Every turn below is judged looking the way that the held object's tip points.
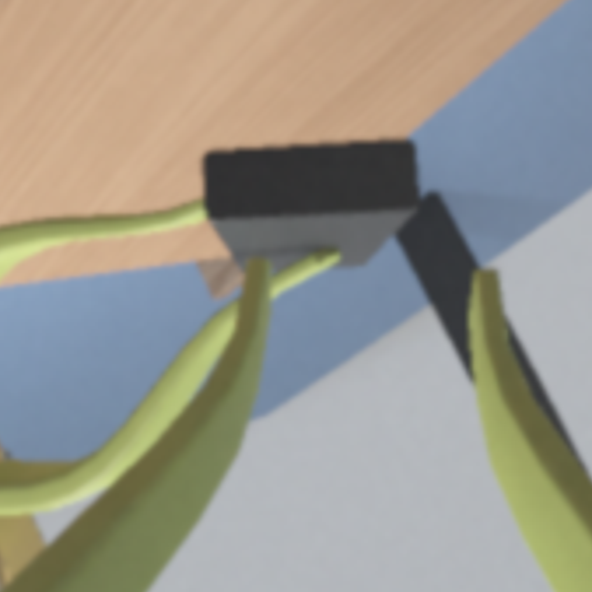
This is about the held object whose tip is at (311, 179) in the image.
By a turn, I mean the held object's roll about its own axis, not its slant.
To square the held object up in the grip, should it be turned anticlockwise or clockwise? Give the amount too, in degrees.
Clockwise, 22°
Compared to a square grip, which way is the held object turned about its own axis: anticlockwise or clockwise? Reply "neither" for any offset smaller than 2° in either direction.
Anticlockwise
